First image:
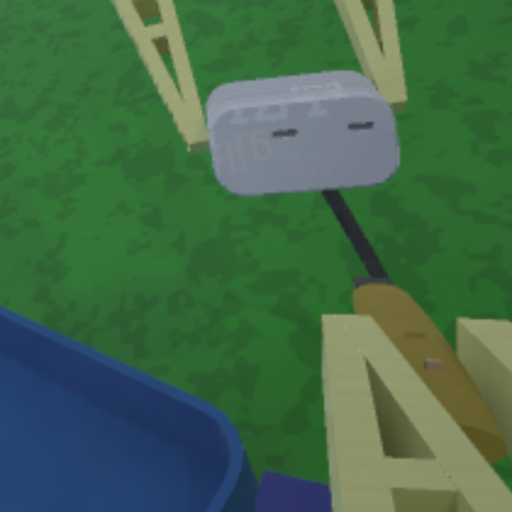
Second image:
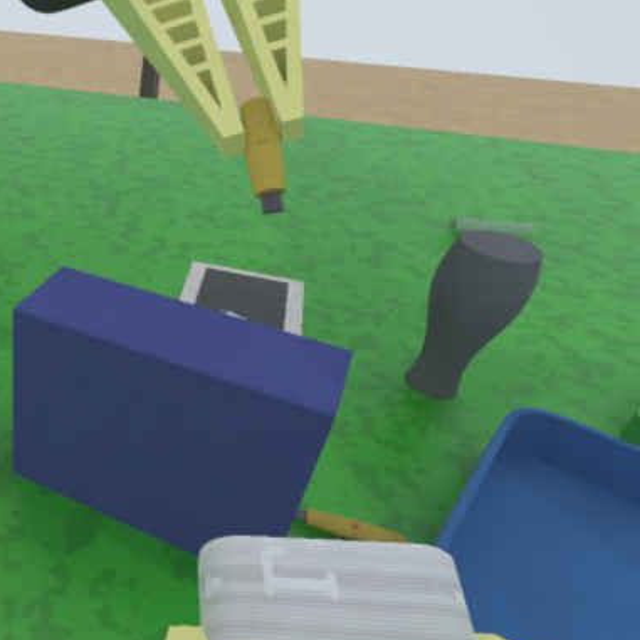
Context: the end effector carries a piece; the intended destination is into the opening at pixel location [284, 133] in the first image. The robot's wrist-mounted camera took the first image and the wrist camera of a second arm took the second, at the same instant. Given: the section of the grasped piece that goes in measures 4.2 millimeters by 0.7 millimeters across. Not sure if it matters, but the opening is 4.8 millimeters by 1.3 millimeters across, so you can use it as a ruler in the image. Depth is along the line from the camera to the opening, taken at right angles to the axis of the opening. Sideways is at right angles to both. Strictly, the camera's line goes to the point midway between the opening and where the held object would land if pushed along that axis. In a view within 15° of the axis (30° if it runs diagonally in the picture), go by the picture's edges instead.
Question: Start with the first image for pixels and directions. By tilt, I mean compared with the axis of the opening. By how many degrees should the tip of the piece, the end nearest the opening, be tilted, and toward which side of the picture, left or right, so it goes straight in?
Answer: 3° to the right

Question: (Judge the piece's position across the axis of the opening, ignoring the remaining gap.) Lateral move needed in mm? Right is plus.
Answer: -3.7 mm

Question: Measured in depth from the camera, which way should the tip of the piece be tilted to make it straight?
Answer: Toward the camera

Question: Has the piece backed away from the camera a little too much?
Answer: No

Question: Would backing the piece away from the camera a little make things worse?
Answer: No

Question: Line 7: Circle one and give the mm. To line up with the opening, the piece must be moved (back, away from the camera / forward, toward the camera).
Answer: Back, away from the camera, 4.8 mm
